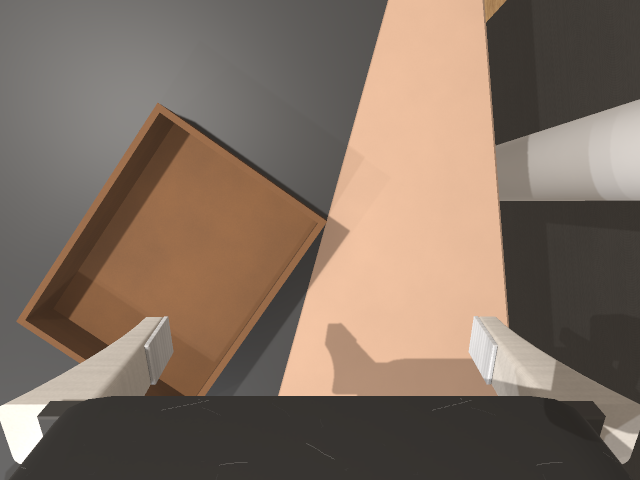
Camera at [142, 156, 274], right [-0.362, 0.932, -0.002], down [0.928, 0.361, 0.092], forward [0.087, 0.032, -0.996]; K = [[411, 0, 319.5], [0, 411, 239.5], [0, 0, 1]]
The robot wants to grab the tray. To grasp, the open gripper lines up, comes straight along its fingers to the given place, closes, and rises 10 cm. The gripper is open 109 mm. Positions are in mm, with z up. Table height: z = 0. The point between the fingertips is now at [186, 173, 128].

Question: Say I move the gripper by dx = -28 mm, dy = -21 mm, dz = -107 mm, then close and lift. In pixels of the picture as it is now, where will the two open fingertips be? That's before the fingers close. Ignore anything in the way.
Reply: [216, 224] and [393, 224]

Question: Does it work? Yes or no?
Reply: Yes

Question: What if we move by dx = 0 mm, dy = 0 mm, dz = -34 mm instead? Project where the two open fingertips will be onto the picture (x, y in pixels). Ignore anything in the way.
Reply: [198, 309] and [443, 309]

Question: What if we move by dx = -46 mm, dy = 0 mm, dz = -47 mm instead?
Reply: [240, 212] and [472, 212]

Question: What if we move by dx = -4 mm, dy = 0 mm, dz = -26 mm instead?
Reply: [196, 305] and [452, 305]

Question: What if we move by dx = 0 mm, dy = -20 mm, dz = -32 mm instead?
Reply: [154, 294] and [401, 294]

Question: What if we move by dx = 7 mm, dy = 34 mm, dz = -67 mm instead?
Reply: [272, 328] and [477, 328]

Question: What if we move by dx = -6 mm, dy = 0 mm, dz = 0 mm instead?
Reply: [177, 318] and [477, 318]

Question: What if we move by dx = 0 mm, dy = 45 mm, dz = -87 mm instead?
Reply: [298, 313] and [487, 313]

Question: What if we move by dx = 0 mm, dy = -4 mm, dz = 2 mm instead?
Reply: [158, 331] and [462, 331]
